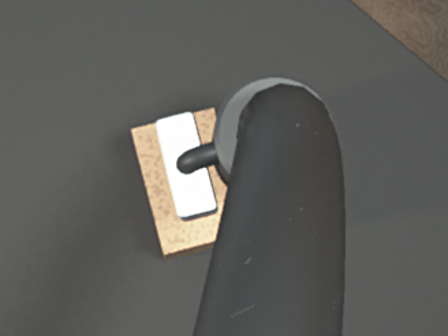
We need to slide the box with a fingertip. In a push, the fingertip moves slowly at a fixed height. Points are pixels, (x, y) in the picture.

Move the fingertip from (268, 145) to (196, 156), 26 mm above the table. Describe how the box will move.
It slides, and turns counterclockwise by about 10° (seen from above).
